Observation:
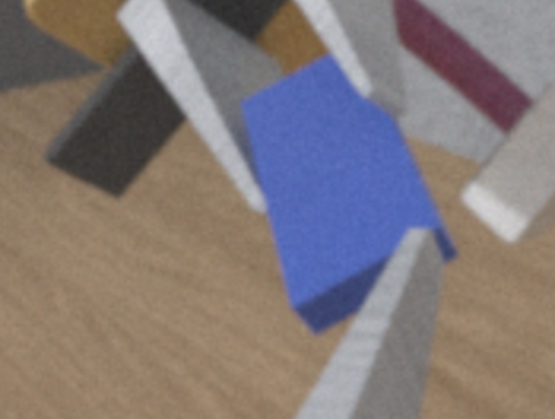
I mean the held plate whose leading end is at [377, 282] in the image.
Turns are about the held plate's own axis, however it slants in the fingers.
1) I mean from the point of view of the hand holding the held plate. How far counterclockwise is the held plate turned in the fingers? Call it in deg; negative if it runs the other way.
21
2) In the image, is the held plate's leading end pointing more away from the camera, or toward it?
Toward
